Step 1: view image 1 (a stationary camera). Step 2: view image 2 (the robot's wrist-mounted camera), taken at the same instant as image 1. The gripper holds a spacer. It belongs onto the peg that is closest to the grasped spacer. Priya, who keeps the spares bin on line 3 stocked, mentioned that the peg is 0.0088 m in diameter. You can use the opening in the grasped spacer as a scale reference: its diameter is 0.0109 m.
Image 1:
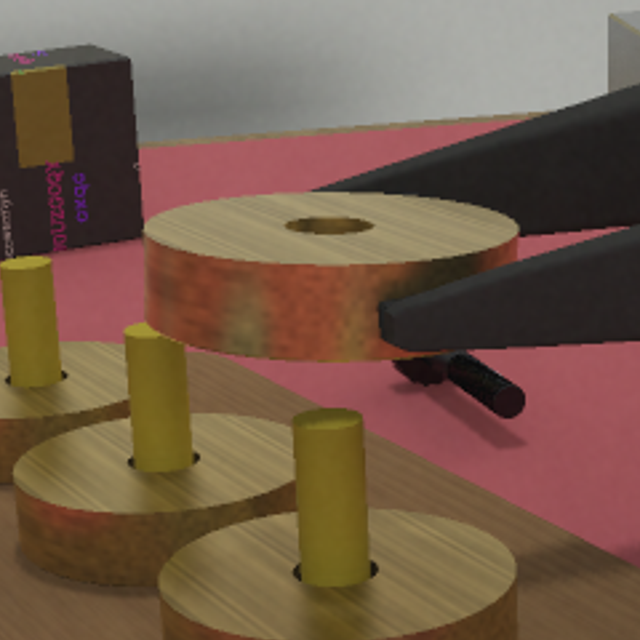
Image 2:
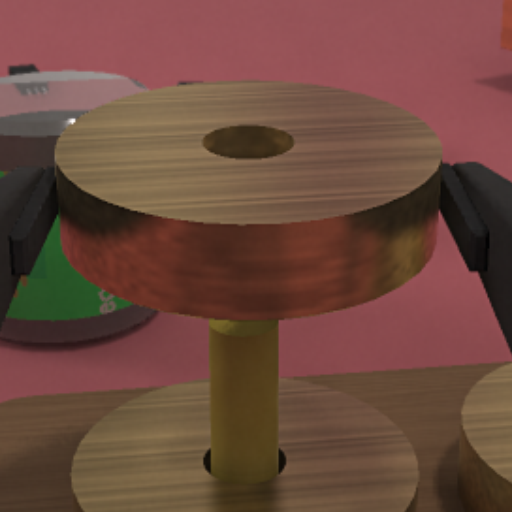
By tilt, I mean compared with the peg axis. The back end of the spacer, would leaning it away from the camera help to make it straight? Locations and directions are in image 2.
Yes
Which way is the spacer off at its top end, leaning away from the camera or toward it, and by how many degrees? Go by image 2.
Toward the camera, 4°
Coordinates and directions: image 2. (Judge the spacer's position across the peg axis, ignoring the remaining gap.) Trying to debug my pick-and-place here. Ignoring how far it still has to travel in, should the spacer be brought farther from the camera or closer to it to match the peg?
Farther
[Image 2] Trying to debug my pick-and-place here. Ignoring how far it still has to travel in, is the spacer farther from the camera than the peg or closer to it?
Closer
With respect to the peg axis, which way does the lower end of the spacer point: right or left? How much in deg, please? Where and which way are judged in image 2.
0°
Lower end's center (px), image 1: (328, 316)
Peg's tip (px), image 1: (327, 418)
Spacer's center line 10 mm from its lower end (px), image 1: (329, 235)
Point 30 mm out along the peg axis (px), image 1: (314, 181)
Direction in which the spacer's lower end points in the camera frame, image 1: [0.02, 0.96, 0.28]
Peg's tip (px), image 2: (243, 320)
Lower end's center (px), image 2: (248, 228)
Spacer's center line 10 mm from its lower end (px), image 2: (248, 151)
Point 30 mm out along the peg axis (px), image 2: (241, 89)
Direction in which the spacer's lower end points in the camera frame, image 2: [0.00, 0.92, 0.38]
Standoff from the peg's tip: 12.9 mm
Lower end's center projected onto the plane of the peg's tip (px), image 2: (248, 324)
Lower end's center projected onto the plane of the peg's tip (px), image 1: (333, 415)
